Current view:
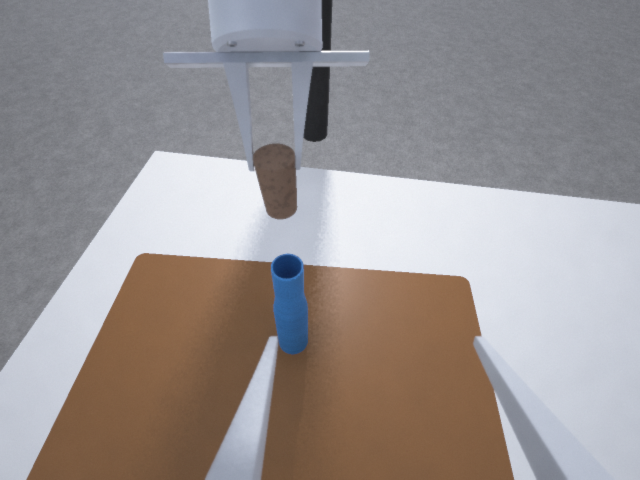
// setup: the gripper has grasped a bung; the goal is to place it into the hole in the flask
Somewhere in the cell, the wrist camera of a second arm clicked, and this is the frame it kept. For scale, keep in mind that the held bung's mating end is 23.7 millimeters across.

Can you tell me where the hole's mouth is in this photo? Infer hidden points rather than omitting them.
(287, 266)
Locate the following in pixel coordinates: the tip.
(281, 207)
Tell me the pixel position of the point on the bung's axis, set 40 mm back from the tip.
(274, 161)
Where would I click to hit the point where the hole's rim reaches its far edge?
(286, 254)
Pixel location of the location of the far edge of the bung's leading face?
(280, 196)
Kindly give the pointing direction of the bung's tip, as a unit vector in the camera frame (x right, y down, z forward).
[0.02, 0.62, 0.78]
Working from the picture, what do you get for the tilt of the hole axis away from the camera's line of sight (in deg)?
35°
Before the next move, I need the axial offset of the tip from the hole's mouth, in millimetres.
72.3 mm
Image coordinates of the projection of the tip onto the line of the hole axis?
(282, 206)
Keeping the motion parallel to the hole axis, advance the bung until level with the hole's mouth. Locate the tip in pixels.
(286, 267)
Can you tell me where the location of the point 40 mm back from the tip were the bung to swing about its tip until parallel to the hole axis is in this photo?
(277, 161)
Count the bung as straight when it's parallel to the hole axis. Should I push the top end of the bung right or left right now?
Right
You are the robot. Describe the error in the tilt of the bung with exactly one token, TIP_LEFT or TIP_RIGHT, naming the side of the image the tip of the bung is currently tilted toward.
TIP_RIGHT
